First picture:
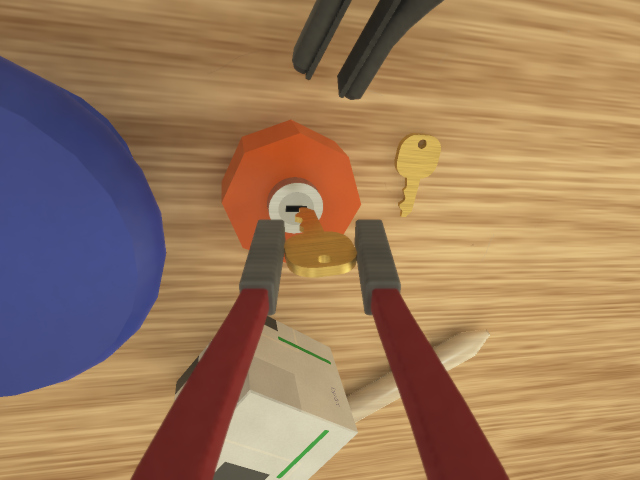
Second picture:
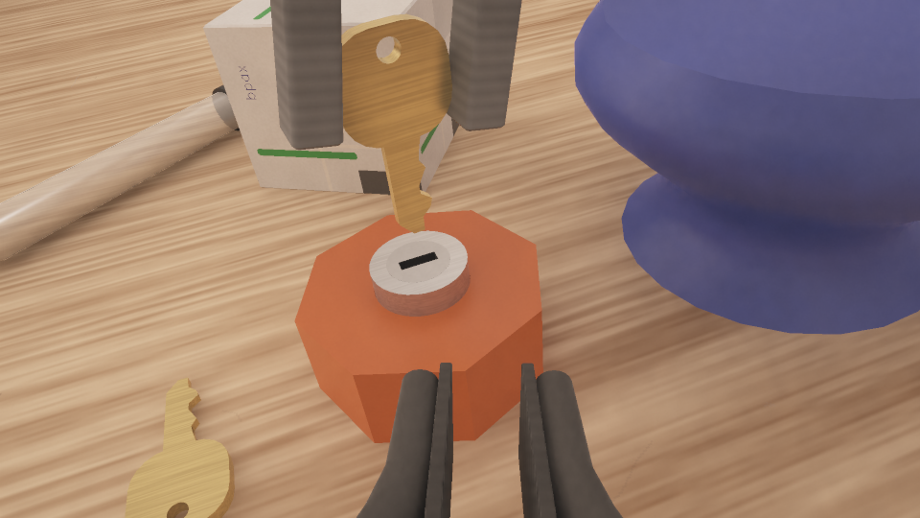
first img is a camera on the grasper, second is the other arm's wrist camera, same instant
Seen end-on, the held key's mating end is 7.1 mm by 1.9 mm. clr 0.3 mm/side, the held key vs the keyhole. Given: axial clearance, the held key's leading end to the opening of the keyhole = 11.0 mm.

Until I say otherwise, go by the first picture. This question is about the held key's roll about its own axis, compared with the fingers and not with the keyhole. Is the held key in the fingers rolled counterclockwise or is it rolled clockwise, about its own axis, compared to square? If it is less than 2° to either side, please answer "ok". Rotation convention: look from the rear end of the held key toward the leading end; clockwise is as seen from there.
ok
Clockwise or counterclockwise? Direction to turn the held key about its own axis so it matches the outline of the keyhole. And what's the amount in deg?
clockwise, 6°
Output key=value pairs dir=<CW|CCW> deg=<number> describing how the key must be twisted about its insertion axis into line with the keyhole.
dir=CW deg=6
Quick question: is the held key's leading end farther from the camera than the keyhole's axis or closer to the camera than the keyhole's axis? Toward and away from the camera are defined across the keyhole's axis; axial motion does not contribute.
closer
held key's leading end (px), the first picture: (302, 210)
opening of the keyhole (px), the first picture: (296, 208)
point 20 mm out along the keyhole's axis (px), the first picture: (306, 234)
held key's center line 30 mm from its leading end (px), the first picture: (320, 255)
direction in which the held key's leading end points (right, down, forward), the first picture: [-0.21, -0.47, 0.85]
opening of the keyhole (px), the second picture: (418, 260)
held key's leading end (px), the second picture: (417, 229)
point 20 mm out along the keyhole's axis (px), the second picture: (402, 176)
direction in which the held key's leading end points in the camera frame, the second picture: [0.10, 0.77, 0.63]
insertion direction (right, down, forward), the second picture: [0.10, 0.77, 0.63]
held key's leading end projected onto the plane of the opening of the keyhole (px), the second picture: (425, 273)
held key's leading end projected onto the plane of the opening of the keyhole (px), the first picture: (296, 197)
